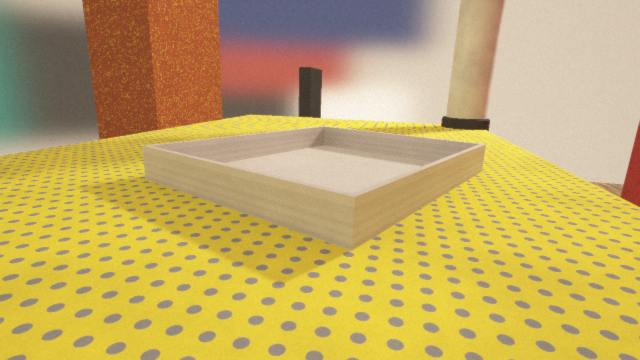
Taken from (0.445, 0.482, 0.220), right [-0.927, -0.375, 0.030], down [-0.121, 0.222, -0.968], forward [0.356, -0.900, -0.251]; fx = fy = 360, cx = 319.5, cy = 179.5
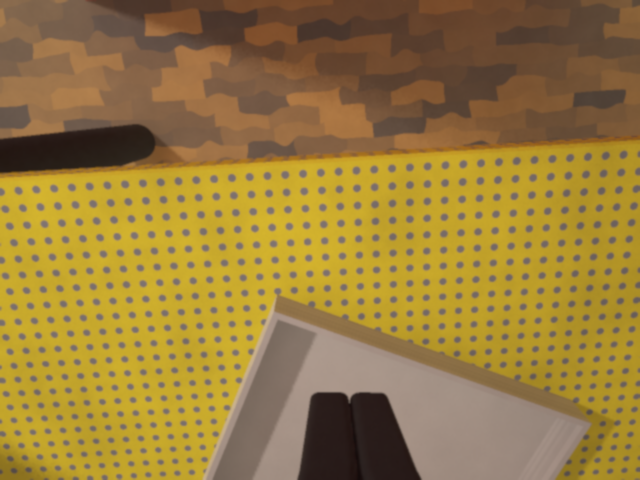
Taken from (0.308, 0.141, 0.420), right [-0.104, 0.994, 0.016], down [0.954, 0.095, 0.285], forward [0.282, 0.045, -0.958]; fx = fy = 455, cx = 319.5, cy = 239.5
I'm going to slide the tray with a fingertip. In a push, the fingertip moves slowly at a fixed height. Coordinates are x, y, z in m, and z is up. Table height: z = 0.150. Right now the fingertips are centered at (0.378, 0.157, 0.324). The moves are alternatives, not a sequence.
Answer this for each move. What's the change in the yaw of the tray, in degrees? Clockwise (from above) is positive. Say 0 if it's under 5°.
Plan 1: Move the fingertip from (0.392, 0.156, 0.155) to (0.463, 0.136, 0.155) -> -12
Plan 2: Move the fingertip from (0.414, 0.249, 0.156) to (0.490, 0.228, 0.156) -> 0
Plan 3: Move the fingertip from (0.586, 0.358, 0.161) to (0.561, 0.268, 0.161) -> 0
